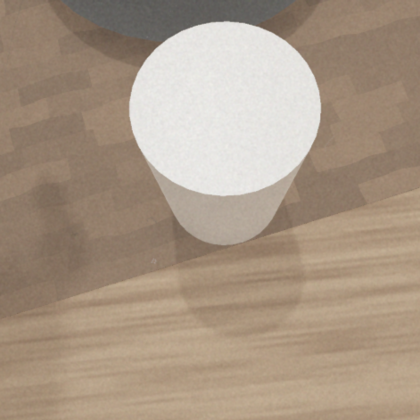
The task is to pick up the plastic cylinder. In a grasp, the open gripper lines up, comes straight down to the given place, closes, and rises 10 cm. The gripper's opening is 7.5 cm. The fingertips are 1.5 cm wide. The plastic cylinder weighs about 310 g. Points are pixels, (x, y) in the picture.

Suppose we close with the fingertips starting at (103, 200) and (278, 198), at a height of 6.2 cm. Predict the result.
A finger hits the plastic cylinder on the way in.
